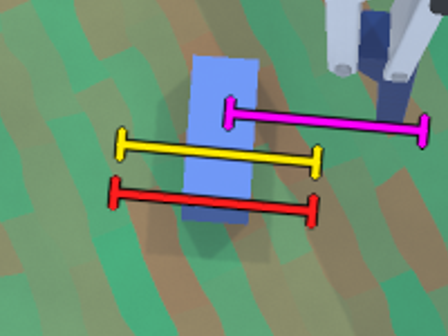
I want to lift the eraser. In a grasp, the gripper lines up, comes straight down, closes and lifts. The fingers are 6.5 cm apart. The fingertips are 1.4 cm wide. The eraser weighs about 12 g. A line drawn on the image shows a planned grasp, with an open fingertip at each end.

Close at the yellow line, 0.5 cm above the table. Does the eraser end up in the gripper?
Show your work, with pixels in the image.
Open fingertips: (120, 144) and (316, 162)
Way in: clear.
The fingers overlap it by 0.7 cm from their tips.
Width at the pads: 2.1 cm
Once gripped, the pads press on it head-on.
Weight: about 12 g
Center of mass: (220, 139), 0.5 cm horizontally from the middle of where it's gripped
The pads can hold that.
Answer: Yes
